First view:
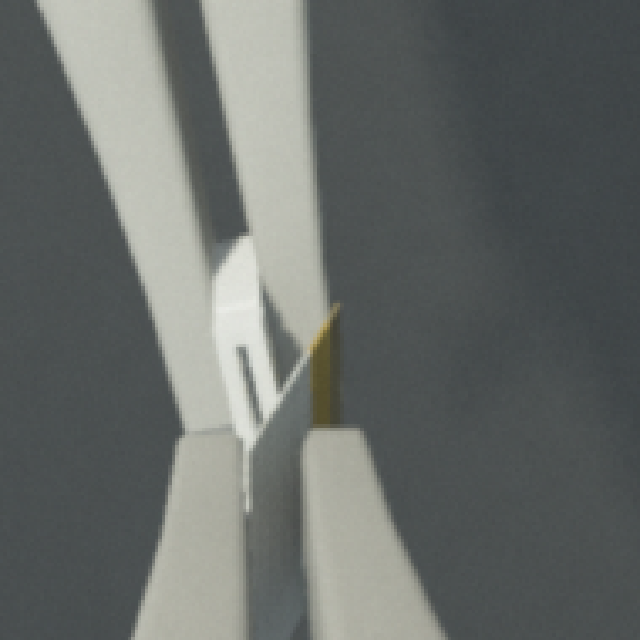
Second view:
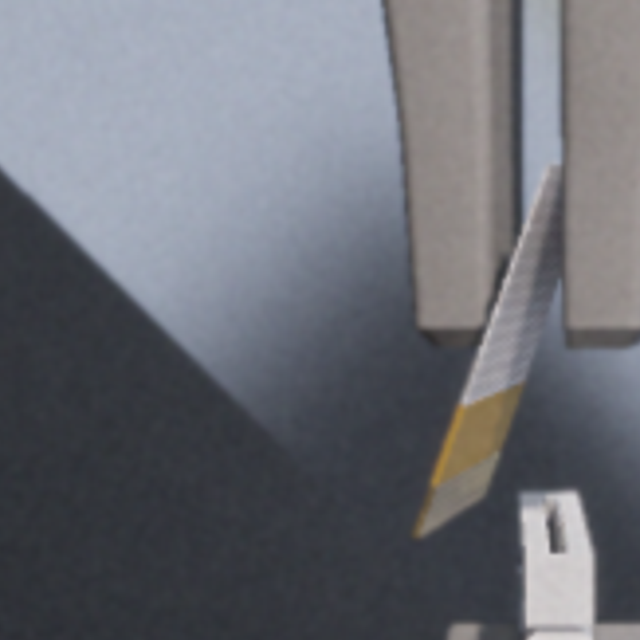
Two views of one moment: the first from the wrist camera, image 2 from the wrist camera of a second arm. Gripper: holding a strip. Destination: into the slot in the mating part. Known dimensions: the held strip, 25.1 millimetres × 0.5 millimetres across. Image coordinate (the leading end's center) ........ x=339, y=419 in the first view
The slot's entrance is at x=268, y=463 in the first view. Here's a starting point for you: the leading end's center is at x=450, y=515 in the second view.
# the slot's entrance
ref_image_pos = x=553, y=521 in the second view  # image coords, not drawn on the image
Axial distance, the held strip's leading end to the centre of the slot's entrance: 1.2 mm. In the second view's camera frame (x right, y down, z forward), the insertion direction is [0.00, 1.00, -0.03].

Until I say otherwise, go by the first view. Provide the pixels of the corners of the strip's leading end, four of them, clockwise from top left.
x=336, y=308, x=340, y=309, x=343, y=526, x=338, y=525
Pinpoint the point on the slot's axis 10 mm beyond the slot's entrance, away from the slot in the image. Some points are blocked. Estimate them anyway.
x=271, y=517
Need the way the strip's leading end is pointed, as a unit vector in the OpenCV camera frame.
[0.31, -0.26, 0.92]
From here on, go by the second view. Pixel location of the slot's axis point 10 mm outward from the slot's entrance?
x=553, y=393
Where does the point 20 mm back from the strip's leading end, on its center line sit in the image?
x=538, y=268
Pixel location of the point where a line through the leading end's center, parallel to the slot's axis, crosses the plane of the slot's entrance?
x=450, y=530
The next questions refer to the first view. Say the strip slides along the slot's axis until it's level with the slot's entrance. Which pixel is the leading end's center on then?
x=338, y=413
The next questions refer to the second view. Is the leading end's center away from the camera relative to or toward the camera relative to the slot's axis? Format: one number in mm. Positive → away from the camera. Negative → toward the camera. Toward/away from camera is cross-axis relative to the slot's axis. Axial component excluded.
-3.8
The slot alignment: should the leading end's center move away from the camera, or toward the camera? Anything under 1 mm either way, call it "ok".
Away
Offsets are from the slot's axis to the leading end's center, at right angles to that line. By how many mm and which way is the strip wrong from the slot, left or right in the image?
7.9 mm left
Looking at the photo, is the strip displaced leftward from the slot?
Yes
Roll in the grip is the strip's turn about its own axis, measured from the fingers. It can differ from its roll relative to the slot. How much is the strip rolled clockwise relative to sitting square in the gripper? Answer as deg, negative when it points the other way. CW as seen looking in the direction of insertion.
0
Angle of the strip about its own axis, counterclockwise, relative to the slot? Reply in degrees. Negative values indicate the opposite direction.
-11
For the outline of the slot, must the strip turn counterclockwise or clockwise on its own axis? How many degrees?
Counterclockwise, 11°
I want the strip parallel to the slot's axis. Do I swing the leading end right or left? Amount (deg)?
Right, 20°
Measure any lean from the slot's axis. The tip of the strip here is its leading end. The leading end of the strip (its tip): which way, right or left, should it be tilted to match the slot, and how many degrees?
Right, 20°
